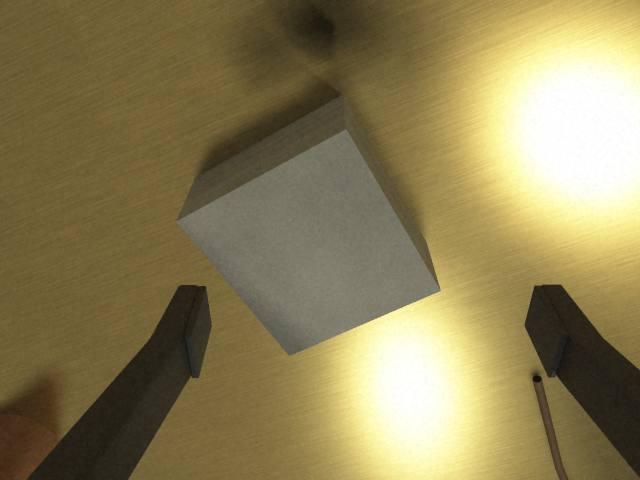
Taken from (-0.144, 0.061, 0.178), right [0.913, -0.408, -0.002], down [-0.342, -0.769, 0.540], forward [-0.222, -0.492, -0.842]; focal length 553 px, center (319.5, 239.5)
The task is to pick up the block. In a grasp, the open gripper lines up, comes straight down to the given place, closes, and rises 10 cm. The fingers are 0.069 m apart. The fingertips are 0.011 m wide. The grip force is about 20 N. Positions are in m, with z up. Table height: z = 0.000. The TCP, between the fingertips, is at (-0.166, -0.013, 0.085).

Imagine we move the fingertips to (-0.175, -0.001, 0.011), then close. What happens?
It slips out as the fingers close.

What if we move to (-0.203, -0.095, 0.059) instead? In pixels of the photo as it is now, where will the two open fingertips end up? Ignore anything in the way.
(249, 460) and (450, 459)

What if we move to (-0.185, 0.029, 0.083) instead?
(12, 176) and (374, 175)

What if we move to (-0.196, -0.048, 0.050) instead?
(202, 343) and (422, 343)

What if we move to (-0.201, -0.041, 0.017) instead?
(195, 271) and (388, 270)

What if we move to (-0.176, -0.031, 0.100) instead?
(200, 426) and (522, 426)

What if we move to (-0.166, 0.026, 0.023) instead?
(176, 62) and (426, 61)
